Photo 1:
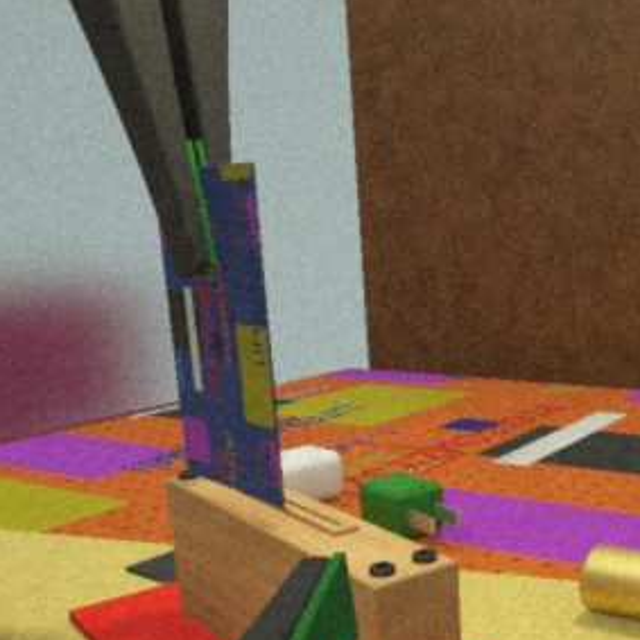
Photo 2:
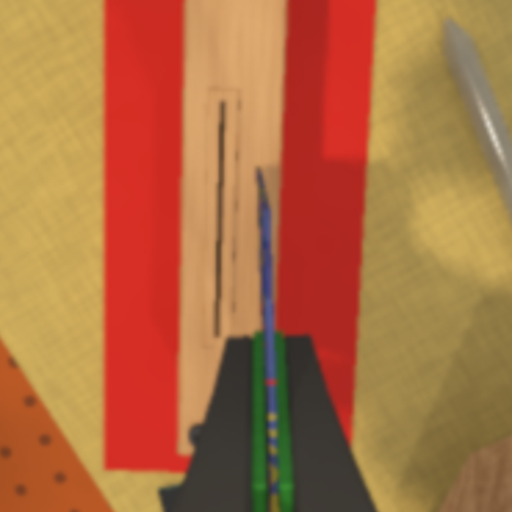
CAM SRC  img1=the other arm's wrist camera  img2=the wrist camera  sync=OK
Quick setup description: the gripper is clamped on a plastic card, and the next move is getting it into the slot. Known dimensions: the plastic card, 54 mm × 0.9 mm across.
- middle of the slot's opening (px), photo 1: (290, 502)
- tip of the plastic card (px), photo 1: (233, 489)
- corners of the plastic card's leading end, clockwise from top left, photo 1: (190, 473), (193, 472), (282, 507), (279, 508)
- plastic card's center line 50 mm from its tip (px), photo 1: (214, 309)
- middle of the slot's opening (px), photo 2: (219, 222)
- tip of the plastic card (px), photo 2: (261, 285)
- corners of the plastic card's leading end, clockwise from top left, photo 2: (256, 172), (260, 172), (267, 393), (263, 393)
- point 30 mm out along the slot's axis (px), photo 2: (213, 242)
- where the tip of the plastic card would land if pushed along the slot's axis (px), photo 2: (261, 282)
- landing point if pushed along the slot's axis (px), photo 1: (234, 500)
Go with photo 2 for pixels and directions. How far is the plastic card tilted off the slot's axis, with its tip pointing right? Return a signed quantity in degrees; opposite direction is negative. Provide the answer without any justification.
0.0
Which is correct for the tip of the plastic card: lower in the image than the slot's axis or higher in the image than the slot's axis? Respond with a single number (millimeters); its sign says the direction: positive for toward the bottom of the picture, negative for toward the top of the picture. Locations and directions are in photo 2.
13.9
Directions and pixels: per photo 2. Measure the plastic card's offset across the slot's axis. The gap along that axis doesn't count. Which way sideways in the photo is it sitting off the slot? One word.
right
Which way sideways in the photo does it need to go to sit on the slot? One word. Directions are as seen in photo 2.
left
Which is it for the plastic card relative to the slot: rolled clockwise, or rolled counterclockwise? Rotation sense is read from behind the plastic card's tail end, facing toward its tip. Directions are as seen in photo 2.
counterclockwise
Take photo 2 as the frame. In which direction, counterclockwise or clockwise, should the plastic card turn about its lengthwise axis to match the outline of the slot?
clockwise
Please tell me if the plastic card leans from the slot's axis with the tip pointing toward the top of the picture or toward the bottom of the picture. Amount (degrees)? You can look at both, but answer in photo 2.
0.0°
